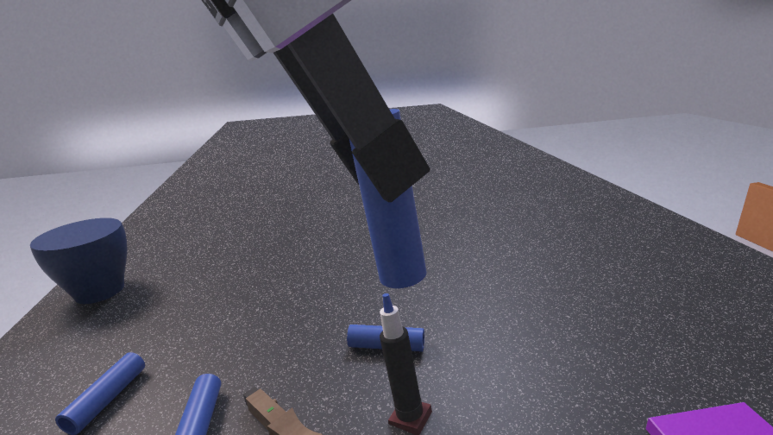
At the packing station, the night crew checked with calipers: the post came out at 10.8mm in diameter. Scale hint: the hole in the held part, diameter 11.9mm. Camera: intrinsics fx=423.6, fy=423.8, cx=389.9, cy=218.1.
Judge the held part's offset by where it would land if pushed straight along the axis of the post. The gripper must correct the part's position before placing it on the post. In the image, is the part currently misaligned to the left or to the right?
To the right
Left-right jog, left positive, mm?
8 mm
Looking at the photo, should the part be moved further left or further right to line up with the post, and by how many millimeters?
Further left, 8 mm
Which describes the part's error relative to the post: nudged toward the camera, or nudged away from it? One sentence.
It's nudged toward the camera.
